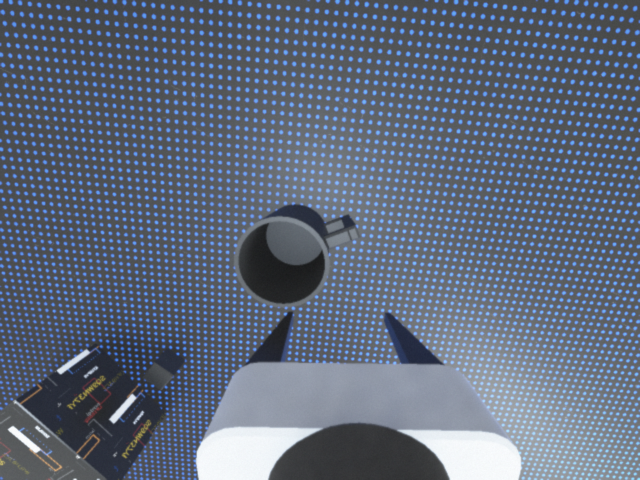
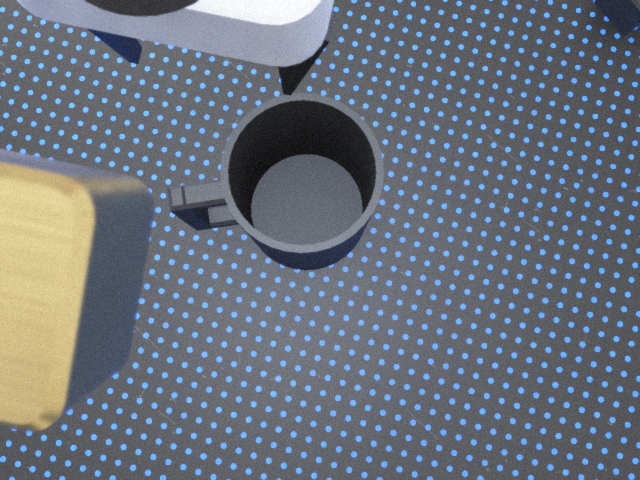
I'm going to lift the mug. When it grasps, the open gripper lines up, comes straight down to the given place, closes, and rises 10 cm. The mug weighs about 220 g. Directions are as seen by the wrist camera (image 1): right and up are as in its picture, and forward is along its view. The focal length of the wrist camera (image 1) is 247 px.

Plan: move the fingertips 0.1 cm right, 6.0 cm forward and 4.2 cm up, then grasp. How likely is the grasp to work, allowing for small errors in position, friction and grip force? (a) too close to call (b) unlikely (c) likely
c
